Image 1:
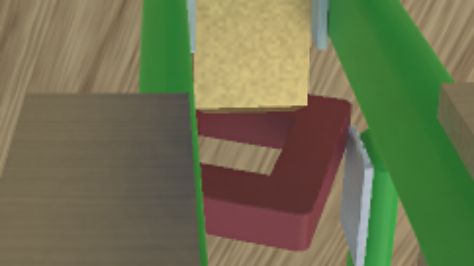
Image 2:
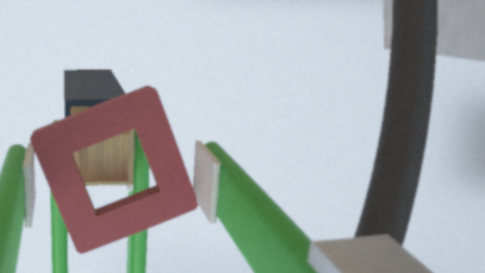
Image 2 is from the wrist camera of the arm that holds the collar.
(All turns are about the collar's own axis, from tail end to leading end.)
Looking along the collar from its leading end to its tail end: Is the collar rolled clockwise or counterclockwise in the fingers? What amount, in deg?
clockwise, 21 degrees

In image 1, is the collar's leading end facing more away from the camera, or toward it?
toward

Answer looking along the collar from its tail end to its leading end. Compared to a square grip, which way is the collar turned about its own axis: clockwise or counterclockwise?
counterclockwise

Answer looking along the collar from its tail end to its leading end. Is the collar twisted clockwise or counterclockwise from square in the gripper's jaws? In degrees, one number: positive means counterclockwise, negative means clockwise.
21

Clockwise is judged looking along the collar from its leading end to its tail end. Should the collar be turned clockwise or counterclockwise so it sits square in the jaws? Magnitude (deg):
counterclockwise, 21 degrees
